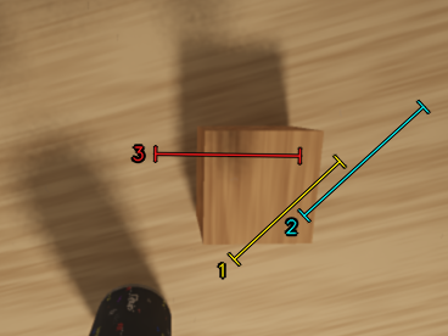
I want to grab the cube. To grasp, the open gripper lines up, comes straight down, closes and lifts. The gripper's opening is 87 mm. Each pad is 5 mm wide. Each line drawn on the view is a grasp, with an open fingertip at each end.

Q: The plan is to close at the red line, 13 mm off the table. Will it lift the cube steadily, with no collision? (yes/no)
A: yes
